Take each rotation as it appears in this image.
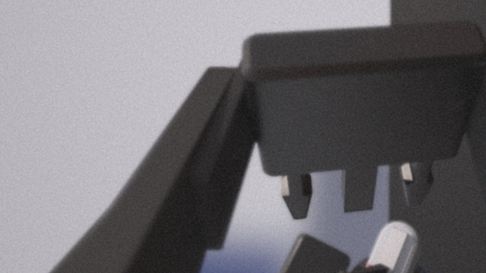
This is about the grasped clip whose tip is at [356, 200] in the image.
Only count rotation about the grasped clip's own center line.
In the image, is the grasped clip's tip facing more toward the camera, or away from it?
away
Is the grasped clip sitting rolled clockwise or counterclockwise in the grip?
counterclockwise
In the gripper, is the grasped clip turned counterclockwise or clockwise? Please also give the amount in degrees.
counterclockwise, 9°
